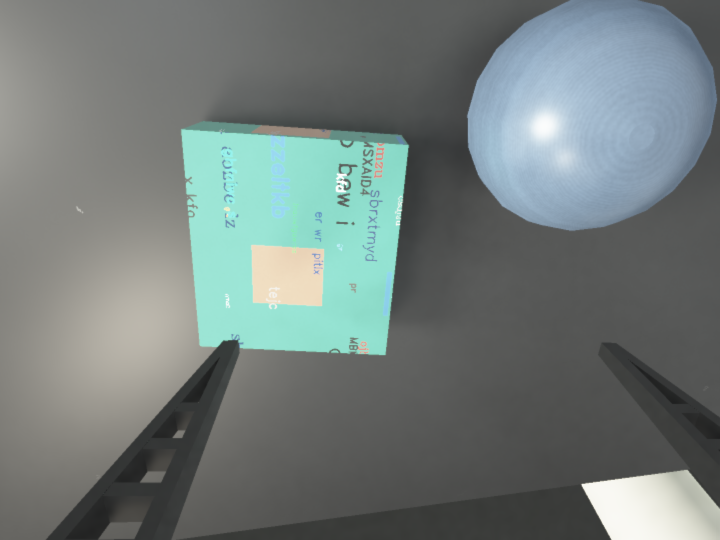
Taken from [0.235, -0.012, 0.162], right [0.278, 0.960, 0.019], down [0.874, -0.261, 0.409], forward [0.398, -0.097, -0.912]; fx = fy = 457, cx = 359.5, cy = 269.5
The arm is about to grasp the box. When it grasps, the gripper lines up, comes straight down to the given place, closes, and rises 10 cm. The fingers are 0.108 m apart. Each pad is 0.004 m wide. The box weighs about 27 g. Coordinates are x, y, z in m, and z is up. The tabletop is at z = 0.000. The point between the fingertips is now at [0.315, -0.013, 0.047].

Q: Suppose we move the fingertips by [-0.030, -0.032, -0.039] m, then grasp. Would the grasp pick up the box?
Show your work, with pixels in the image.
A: Open fingertips: [145, 238] and [450, 242]
Their height above the table: 0.008 m
Way in: clear.
The fingers overlap it by 0.013 m from their tips.
Width at the pads: 0.066 m
Once gripped, the pads press on it head-on.
Weight: about 27 g
Center of mass: [298, 243], 0.000 m horizontally from the middle of where it's gripped
The pads can hold that.
Answer: Yes.
